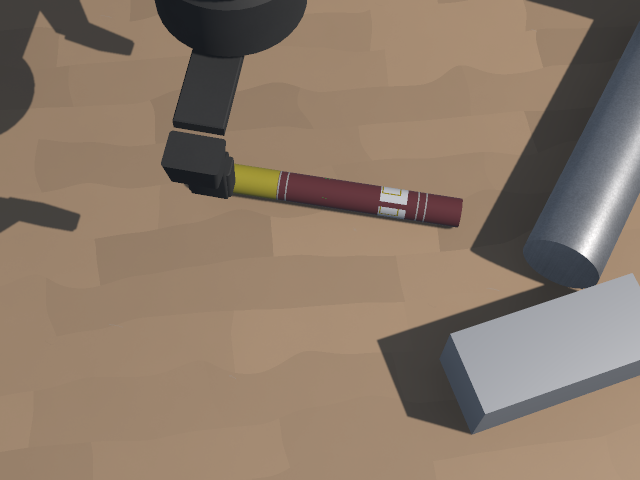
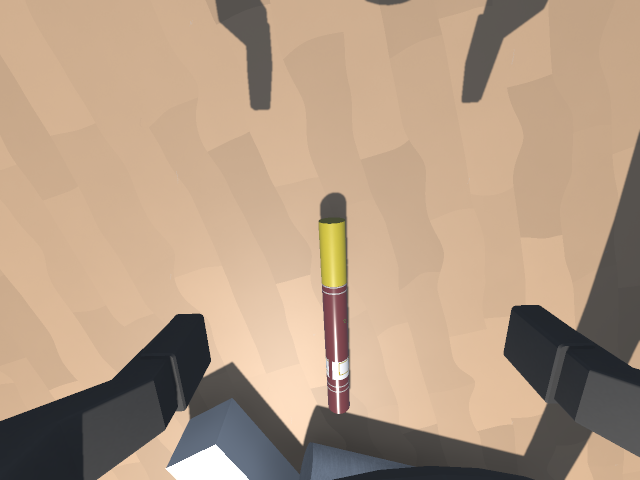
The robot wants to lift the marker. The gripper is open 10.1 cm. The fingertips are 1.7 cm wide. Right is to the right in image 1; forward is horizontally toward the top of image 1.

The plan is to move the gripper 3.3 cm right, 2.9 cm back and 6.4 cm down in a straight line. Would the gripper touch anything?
No
